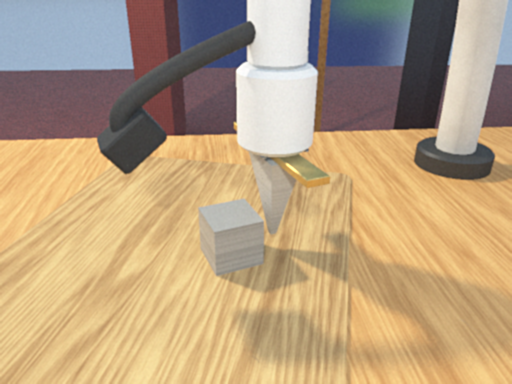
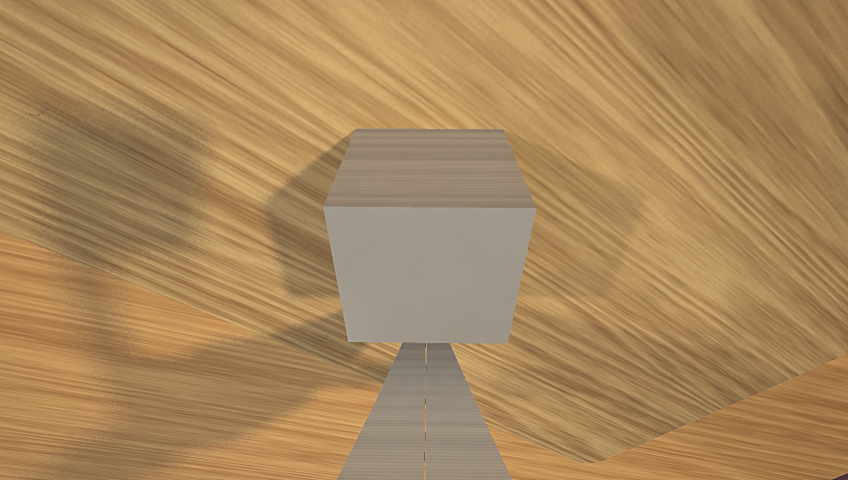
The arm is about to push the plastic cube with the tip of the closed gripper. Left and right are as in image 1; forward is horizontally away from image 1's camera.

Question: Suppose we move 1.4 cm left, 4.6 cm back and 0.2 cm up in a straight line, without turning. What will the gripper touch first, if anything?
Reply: The plastic cube
